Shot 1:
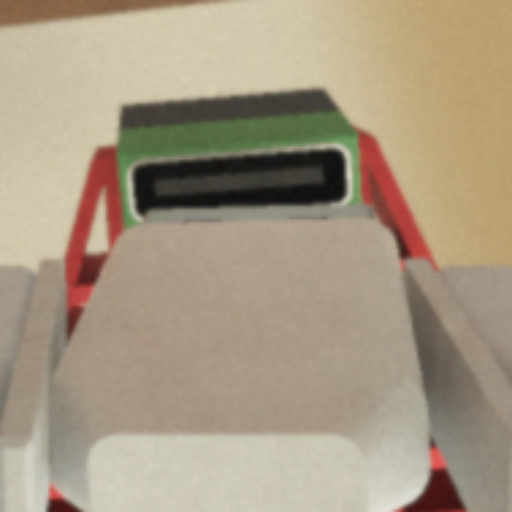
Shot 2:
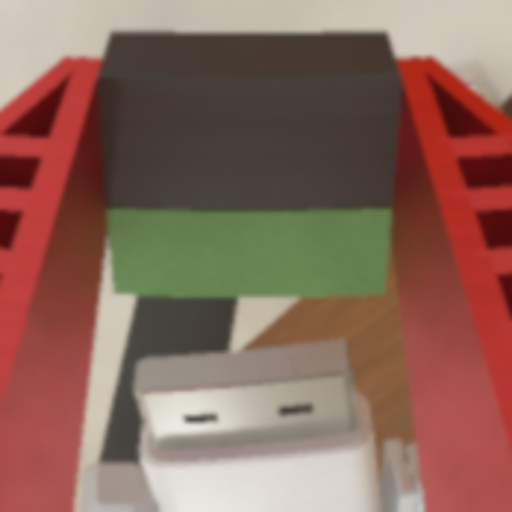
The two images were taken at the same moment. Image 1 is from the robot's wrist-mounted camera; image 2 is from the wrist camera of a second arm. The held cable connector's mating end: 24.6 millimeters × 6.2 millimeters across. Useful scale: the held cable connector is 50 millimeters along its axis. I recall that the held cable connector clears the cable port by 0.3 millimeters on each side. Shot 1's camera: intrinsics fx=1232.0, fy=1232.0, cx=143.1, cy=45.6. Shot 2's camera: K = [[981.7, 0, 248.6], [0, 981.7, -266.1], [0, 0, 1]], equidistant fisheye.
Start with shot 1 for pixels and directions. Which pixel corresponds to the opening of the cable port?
(239, 183)
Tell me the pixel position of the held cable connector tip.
(258, 234)
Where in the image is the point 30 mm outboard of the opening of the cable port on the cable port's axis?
(264, 270)
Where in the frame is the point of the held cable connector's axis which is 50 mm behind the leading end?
(225, 484)
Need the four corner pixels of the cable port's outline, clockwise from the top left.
(130, 164), (345, 146), (348, 202), (135, 219)
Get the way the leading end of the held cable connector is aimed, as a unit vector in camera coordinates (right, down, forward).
[0.14, -0.19, 0.97]
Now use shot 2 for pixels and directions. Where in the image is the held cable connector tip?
(241, 366)
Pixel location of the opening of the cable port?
(249, 271)
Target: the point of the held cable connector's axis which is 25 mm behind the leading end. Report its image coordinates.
(269, 493)
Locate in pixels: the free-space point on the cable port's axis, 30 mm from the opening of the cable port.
(249, 443)
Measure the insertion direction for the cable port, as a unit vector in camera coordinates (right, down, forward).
[0.00, -0.99, -0.15]
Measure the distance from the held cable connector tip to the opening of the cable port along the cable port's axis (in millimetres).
13.5 mm
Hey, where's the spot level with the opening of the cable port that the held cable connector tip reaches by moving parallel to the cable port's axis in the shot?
(240, 282)
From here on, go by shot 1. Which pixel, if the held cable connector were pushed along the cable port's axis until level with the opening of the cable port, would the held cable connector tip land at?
(248, 198)
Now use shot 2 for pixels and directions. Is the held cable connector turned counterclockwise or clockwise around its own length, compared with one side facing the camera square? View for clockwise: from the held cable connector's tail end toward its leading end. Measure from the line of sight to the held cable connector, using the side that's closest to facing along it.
counterclockwise
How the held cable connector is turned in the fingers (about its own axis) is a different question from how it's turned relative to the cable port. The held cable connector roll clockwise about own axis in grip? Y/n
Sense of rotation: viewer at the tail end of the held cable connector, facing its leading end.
no
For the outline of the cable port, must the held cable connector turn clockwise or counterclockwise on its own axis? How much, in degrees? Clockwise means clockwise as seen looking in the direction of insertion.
counterclockwise, 1 deg
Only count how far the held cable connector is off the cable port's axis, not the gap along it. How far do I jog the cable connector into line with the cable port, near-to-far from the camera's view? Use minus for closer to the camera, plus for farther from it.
+1.9 mm
